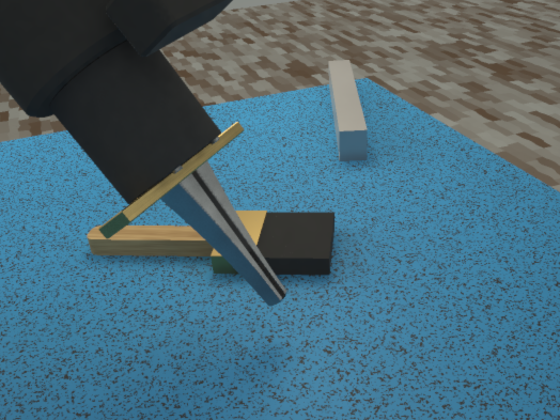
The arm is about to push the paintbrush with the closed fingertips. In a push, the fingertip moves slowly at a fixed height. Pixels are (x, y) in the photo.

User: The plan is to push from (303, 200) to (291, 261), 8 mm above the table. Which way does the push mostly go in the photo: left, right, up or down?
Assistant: down

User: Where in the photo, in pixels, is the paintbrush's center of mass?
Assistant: (234, 241)

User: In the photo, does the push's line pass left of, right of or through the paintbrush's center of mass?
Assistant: Right of it

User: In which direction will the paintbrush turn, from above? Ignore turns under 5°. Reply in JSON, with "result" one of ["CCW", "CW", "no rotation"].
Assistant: {"result": "CW"}
